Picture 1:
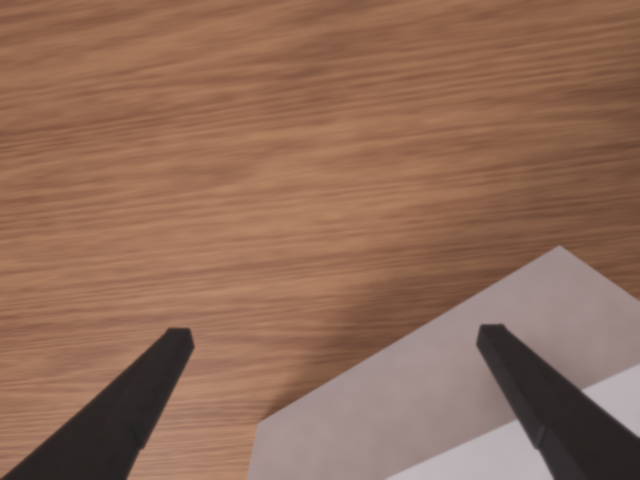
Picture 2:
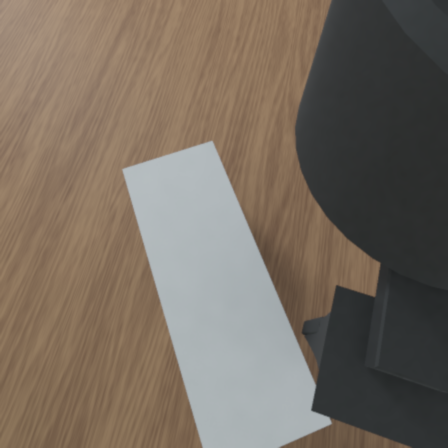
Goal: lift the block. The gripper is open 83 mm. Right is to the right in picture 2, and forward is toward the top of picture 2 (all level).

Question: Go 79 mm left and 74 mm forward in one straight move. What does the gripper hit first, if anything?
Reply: The block
